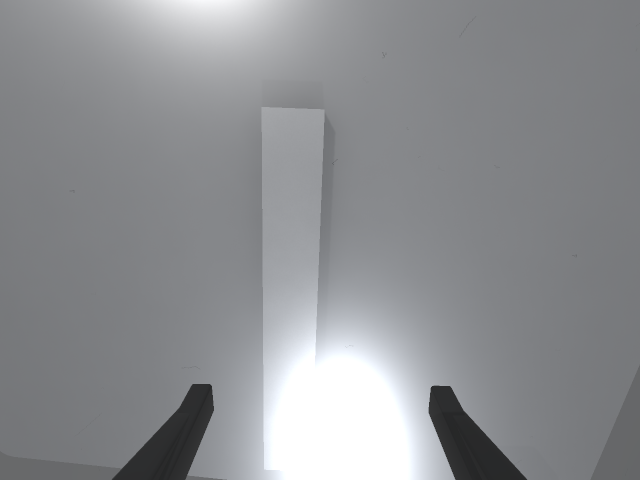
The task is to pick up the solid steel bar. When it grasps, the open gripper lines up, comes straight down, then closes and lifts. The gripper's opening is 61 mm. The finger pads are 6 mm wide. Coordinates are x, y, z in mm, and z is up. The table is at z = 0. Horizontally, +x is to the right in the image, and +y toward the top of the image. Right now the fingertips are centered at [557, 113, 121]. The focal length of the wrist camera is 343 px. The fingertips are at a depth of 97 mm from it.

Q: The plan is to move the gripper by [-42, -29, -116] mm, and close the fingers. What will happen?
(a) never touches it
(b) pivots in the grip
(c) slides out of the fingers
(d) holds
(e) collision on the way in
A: e

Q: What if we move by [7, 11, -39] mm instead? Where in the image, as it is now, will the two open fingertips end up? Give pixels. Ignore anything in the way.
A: [260, 301] and [419, 302]

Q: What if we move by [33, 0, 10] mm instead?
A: [330, 425] and [571, 427]
